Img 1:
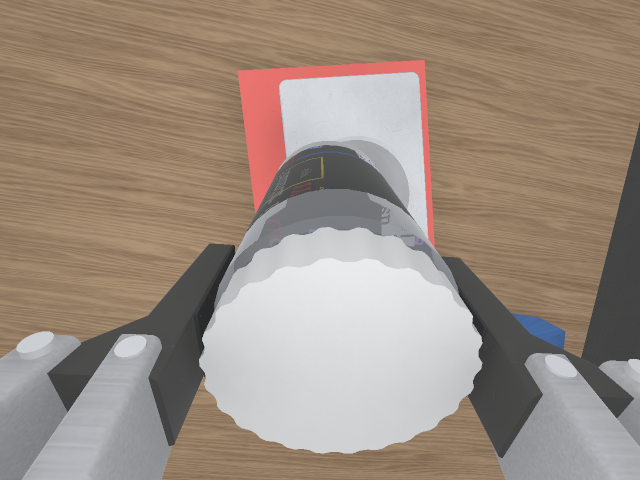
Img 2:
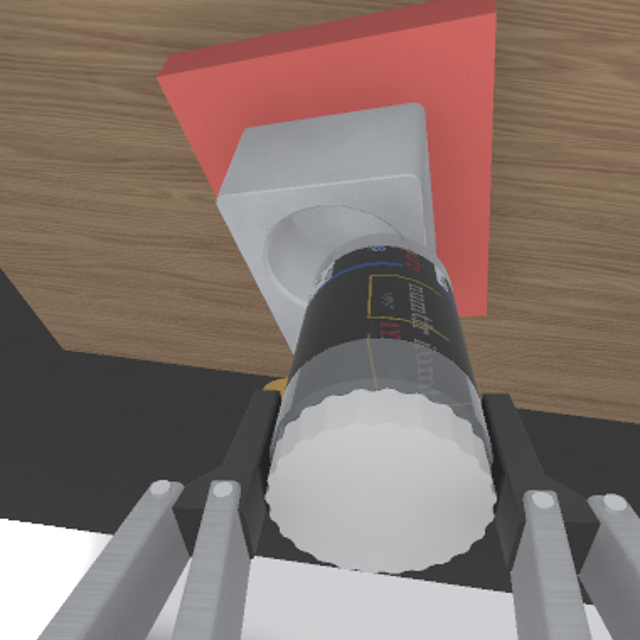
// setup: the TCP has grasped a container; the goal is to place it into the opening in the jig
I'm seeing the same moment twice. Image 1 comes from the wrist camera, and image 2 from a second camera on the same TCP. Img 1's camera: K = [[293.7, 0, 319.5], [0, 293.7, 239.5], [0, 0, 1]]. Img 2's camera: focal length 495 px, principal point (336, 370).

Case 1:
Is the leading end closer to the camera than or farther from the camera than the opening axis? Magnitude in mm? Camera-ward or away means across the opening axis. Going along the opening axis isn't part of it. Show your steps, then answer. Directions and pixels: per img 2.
Img 2: leading end at (380, 299), opening at (338, 268)
Img 1: leading end at (327, 197), opening at (357, 195)
Let g be the gap along the axis, d the offset away from img 2's camera, and s the offset to the right in img 2
s ≈ 20.7 mm
In img 2 it looks 9.5 mm out along the axis: 0.72 g + 0.69 d - 0.04 s = 9.5
In img 1 it looks -2.1 mm across the axis (down is positive): -0.93 d - 0.37 s = -2.1
Solving: g = 20.1 mm, d = -6.0 mm
Final answer: closer, 6.0 mm
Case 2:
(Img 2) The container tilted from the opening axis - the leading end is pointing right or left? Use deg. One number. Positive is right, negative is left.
-1
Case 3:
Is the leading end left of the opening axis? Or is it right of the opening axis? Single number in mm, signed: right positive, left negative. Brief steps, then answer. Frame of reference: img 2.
Leading end at (380, 299), opening at (338, 268)
Gap along the axis ≈ 20.1 mm
Pushed straight in, it lands at (384, 265)
Its miss has a component of 45.0 px right
Scale that way ≈ 2.17 px/mm
Offset = 45.0 / 2.17 = 20.7 mm
Final answer: 20.7
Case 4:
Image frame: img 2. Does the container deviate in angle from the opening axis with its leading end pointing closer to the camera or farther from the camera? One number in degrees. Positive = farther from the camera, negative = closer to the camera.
22
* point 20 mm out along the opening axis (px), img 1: (366, 193)
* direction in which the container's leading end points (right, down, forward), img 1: [0.00, -0.46, 0.89]
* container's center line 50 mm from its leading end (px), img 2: (380, 365)
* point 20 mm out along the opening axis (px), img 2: (332, 301)
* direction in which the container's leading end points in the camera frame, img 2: [0.08, -0.58, 0.81]
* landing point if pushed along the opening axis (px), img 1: (323, 198)
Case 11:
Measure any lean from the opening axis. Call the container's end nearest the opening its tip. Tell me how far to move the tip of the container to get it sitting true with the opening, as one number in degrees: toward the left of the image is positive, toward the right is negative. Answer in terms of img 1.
5°
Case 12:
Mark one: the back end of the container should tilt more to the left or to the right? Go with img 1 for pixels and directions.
right
